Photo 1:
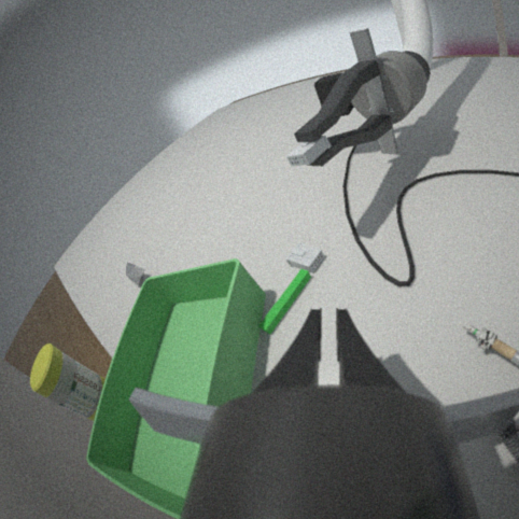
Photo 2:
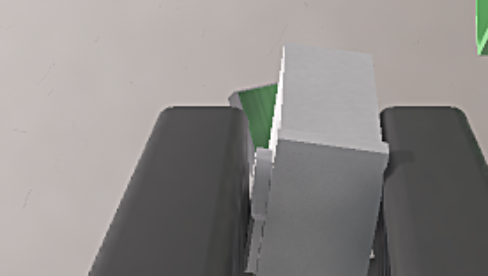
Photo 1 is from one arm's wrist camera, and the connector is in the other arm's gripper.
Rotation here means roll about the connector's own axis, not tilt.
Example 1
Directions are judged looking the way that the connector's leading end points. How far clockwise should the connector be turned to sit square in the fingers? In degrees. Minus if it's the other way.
-9

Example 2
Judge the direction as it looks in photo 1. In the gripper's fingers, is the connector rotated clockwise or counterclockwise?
Counterclockwise

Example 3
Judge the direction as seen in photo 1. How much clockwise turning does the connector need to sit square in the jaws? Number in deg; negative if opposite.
+9
